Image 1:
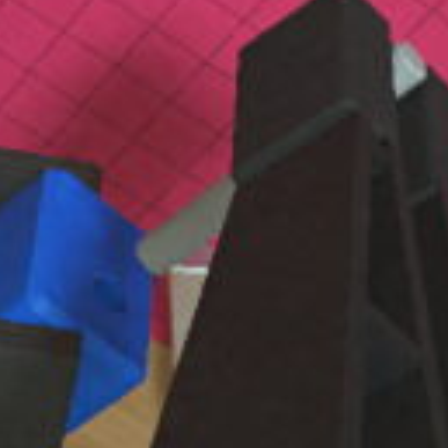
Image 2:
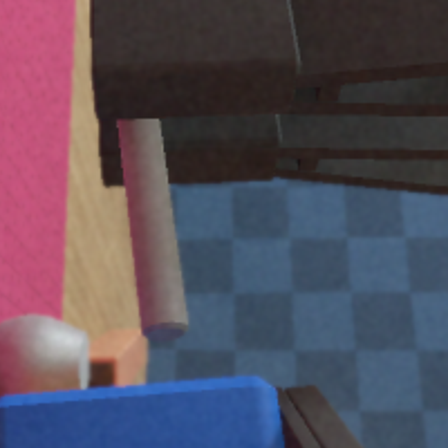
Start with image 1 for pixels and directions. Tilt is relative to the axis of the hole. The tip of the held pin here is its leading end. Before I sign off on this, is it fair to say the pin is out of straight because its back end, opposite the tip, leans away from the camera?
Yes
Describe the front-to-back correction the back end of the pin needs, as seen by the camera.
Leaning toward the camera
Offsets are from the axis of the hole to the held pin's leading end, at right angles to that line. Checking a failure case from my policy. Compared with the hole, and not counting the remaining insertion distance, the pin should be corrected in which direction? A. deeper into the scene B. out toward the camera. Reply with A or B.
A
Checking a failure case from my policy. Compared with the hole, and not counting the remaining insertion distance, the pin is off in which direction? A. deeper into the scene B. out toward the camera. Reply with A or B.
B
